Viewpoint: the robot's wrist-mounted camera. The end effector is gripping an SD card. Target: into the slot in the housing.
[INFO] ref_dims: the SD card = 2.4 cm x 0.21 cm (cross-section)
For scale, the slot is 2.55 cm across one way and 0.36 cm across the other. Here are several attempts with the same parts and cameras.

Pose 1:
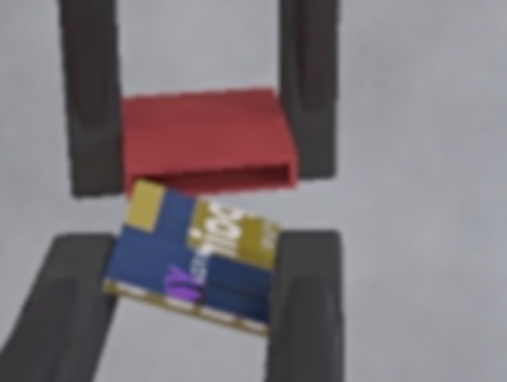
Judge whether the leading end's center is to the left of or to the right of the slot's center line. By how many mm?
1.2 mm left
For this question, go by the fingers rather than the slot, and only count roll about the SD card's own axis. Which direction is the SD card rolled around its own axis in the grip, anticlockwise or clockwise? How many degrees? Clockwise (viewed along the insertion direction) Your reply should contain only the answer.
19.0° clockwise
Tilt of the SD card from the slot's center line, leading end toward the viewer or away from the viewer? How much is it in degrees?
3.5° away
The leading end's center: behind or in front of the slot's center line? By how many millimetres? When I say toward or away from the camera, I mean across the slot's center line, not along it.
1.6 mm behind
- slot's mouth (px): (212, 179)
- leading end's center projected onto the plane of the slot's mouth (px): (206, 190)
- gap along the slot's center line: 6.1 mm

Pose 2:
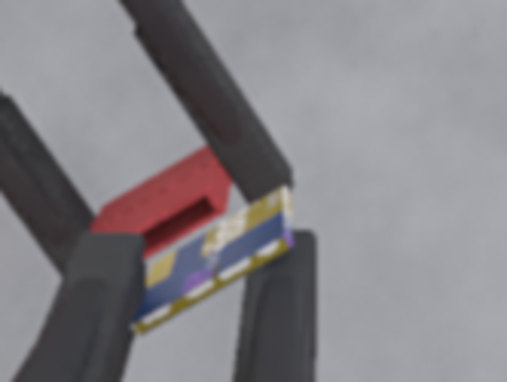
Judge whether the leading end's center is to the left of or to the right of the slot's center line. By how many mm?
11.3 mm right
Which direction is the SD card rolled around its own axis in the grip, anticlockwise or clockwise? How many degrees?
29.3° anticlockwise
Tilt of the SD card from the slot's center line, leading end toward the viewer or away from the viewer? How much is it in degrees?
6.7° away
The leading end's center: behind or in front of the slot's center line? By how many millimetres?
13.3 mm in front
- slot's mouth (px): (150, 239)
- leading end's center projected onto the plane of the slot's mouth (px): (230, 184)
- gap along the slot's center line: 22.4 mm

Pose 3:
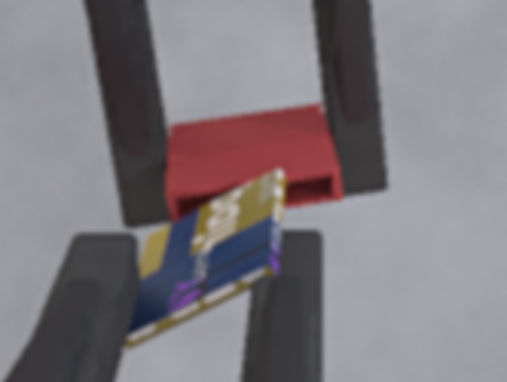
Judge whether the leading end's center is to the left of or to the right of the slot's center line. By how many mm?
6.3 mm left
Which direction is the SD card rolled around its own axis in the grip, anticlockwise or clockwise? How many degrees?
27.8° anticlockwise
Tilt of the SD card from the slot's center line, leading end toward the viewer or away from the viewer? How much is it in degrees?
0.2° toward
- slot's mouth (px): (255, 197)
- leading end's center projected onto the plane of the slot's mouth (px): (215, 199)
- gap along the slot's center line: 3.0 mm

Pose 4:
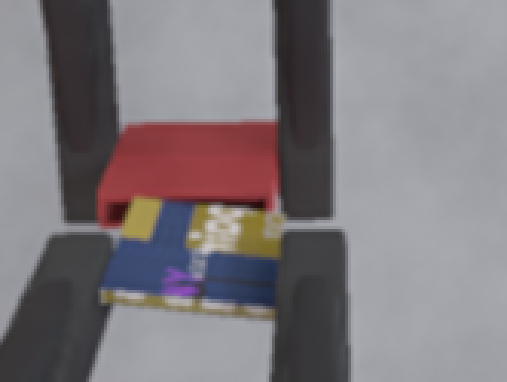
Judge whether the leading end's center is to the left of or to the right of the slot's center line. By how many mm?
3.7 mm right
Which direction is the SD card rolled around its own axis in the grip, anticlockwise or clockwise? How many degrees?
7.9° clockwise
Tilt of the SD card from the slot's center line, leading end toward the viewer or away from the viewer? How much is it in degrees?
2.2° away
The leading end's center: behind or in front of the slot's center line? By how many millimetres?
0.9 mm in front
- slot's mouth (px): (185, 211)
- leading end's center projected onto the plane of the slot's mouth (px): (209, 210)
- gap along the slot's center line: 0.2 mm

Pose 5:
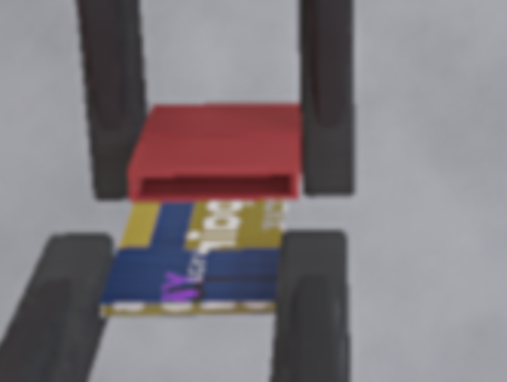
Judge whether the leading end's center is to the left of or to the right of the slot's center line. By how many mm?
0.0 mm
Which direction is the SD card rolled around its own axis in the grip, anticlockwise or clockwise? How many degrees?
0.0°
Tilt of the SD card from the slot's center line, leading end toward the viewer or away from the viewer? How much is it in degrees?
0.0°
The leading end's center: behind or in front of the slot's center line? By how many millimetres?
0.0 mm
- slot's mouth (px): (213, 186)
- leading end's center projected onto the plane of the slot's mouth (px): (213, 186)
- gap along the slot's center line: 8.2 mm

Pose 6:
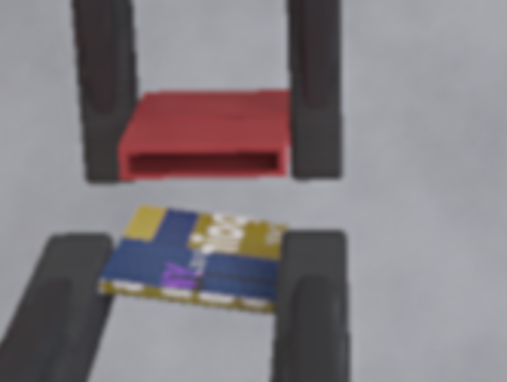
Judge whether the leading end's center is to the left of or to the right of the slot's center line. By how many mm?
4.0 mm right
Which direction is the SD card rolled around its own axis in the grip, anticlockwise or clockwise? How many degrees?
8.2° clockwise
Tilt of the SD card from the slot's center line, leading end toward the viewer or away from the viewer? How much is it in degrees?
4.0° away
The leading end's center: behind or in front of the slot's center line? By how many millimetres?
4.1 mm behind
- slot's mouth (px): (202, 162)
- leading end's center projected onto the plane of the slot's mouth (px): (220, 190)
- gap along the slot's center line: 12.4 mm

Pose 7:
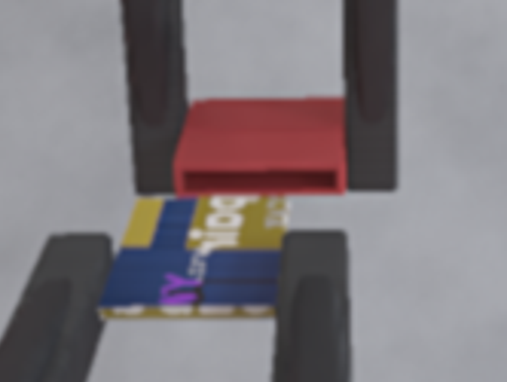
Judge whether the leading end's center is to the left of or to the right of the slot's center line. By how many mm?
6.8 mm left
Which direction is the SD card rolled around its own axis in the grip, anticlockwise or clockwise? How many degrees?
0.0°
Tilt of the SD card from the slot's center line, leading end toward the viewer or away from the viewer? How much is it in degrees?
2.5° toward
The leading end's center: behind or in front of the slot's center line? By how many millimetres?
1.9 mm behind
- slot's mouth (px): (259, 180)
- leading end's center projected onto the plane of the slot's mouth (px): (216, 185)
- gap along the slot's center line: 6.9 mm

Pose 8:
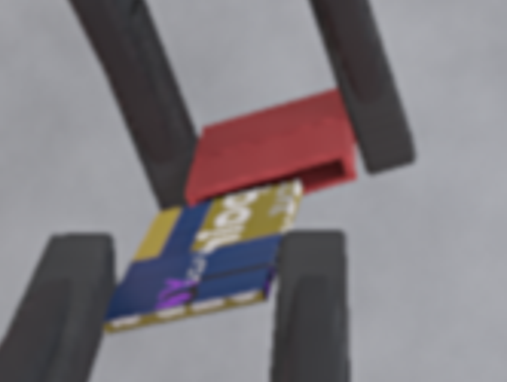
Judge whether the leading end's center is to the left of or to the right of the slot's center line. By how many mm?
6.4 mm left
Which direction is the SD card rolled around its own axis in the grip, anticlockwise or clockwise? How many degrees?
16.0° anticlockwise
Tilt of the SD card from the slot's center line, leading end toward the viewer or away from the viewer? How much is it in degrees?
3.6° toward
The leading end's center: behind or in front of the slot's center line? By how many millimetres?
0.6 mm in front
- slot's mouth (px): (271, 188)
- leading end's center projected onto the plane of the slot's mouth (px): (233, 180)
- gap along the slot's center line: 8.8 mm
